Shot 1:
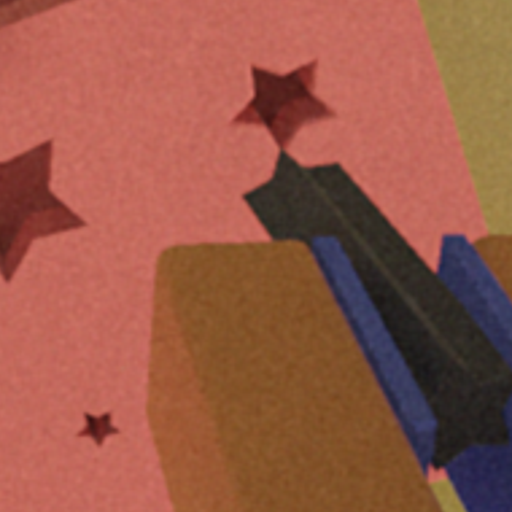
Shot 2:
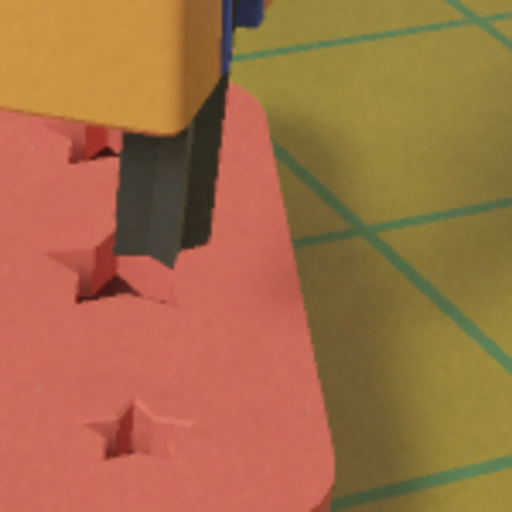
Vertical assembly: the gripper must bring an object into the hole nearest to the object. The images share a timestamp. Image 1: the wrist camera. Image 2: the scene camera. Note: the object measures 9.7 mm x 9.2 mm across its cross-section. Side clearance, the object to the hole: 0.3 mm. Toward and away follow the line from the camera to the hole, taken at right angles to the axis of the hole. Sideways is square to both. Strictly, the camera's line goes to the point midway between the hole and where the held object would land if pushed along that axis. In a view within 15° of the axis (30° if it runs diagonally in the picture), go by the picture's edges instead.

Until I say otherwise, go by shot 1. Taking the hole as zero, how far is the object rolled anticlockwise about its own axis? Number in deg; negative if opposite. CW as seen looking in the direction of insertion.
-21
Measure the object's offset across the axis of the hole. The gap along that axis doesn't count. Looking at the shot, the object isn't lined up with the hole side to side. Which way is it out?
Left
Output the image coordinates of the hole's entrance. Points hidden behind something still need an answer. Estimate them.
[282, 103]
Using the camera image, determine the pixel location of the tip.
[292, 191]
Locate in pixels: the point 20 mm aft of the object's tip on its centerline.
[367, 289]
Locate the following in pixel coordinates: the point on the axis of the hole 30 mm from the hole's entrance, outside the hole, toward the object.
[360, 234]
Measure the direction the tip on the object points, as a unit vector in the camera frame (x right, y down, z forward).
[-0.08, -0.34, 0.94]
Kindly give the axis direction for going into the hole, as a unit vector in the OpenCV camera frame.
[-0.01, -0.37, 0.93]
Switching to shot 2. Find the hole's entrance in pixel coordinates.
[137, 431]
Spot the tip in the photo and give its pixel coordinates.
[156, 241]
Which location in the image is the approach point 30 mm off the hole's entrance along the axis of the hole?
[160, 163]
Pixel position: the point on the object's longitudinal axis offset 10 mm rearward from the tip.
[165, 153]
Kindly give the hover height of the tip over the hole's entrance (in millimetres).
20
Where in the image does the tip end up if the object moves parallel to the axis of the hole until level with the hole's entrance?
[141, 411]
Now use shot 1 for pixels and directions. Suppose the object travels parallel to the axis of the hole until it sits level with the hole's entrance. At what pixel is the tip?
[248, 110]
